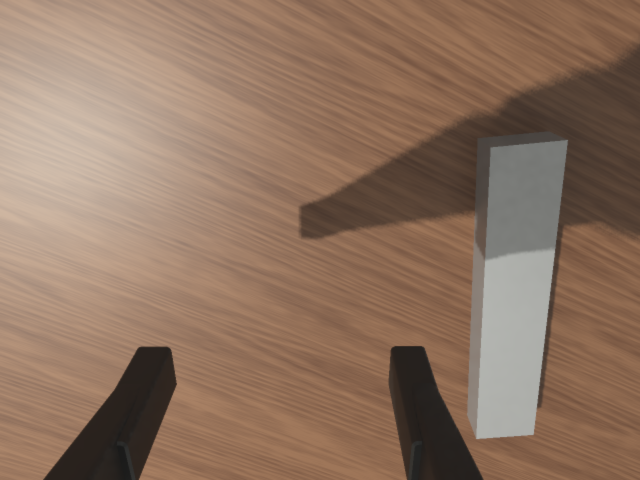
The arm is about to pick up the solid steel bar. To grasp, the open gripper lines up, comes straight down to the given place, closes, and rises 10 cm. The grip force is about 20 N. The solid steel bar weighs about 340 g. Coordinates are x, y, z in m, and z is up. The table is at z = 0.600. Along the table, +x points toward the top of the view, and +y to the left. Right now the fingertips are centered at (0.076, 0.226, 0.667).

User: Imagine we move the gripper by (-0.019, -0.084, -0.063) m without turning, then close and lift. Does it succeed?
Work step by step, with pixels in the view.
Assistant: Open fingertips: (435, 300) and (576, 300)
Their height above the table: 0.004 m
Way in: clear.
The fingers overlap it by 0.010 m from their tips.
Width at the pads: 0.025 m
Once gripped, the pads press on it about 5° from head-on.
Weight: about 340 g
Center of mass: (508, 302), 0.001 m horizontally from the middle of where it's gripped
The pads can hold that.
Answer: Yes

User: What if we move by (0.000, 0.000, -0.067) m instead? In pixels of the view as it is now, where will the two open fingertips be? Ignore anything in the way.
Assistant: (222, 254) and (366, 253)

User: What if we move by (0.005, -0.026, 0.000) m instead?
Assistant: (274, 351) and (492, 351)

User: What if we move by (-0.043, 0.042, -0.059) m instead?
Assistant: (124, 356) and (260, 356)
